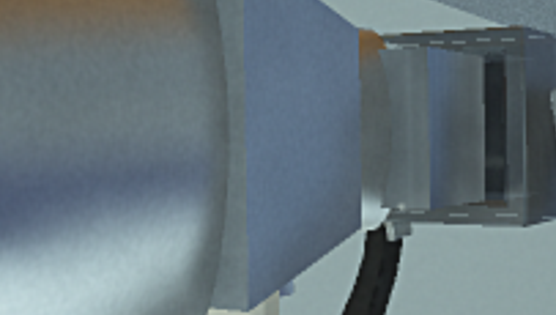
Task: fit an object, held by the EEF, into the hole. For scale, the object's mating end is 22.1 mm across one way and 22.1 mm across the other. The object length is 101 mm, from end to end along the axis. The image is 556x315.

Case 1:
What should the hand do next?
It's lined up and straight, so guide it straight in.
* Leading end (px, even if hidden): (422, 129)
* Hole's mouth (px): (435, 127)
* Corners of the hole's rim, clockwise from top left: (371, 59), (499, 53), (501, 200), (373, 197)
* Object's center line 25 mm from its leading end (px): (344, 129)
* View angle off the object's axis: 25.5°
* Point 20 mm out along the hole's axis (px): (377, 127)
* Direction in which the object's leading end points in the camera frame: [0.61, -0.05, 0.79]
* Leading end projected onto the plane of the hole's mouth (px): (434, 129)
